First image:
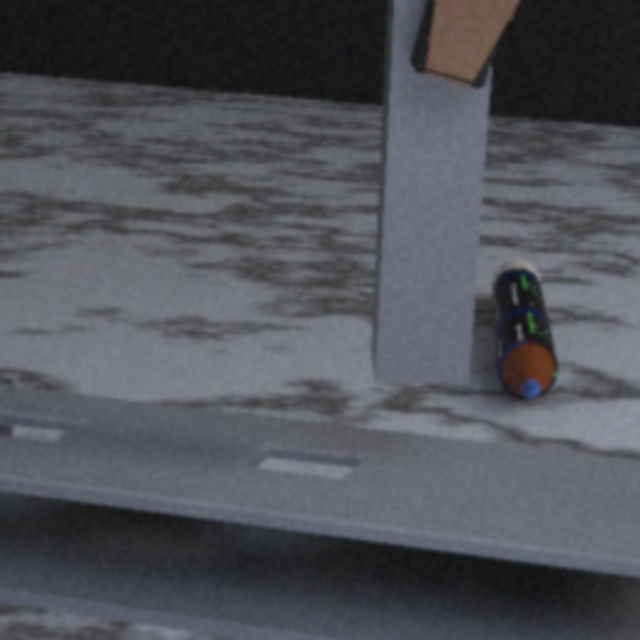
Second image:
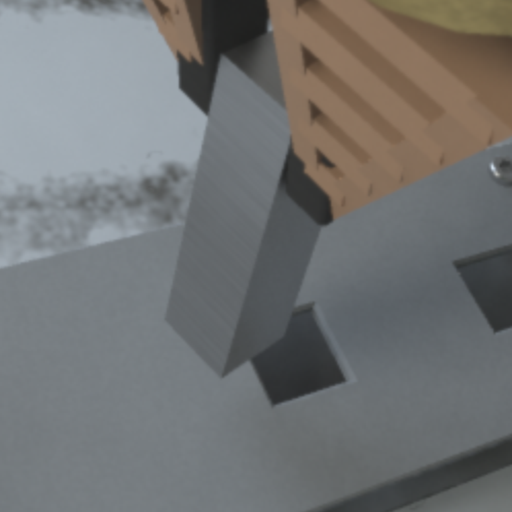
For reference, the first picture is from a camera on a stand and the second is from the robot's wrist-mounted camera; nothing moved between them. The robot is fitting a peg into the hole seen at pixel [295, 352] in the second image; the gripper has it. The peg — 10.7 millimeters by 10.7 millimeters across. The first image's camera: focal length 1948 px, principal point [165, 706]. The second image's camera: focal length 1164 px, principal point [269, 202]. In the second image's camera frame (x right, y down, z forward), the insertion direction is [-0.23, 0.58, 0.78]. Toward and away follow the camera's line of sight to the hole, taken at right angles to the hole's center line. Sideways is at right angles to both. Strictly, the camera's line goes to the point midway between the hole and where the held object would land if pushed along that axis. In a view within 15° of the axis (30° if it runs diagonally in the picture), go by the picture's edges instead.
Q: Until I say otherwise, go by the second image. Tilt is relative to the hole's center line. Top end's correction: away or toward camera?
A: toward

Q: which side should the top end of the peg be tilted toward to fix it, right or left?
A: right

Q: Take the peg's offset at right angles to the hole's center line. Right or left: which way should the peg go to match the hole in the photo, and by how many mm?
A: Right, 10 mm

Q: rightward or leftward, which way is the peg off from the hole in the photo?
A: leftward

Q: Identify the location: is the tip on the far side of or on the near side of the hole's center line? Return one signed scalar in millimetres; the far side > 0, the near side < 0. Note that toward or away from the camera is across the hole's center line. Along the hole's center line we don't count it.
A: -9

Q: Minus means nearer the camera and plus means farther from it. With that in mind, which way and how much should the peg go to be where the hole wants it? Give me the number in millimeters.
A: +9 mm

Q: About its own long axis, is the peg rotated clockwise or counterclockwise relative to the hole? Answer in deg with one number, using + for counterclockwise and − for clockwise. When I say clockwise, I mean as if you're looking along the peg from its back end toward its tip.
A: +17

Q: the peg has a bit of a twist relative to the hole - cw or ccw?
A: ccw

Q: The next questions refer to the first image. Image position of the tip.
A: [418, 369]

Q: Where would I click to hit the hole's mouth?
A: [303, 459]

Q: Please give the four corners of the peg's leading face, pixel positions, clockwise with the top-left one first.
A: [370, 355], [460, 357], [468, 383], [375, 382]

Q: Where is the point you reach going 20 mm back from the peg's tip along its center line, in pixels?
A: [429, 197]

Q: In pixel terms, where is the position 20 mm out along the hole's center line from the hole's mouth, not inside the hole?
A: [315, 294]

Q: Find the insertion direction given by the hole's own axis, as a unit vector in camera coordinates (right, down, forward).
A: [-0.04, 0.93, 0.36]

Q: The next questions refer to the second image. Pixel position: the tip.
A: [224, 328]

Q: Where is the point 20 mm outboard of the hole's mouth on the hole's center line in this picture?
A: [334, 275]

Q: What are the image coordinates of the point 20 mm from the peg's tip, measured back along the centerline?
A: [253, 224]

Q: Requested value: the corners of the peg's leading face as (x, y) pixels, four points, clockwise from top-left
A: [164, 319], [227, 280], [283, 336], [221, 379]

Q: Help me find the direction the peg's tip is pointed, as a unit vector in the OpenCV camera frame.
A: [-0.19, 0.66, 0.72]

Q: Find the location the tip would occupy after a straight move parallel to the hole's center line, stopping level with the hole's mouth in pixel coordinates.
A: [205, 375]

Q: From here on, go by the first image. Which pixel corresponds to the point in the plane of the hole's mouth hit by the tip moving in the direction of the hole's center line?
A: [409, 474]

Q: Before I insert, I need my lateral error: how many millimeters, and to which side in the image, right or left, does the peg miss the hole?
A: 13 mm, right

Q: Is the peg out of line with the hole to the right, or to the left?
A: right
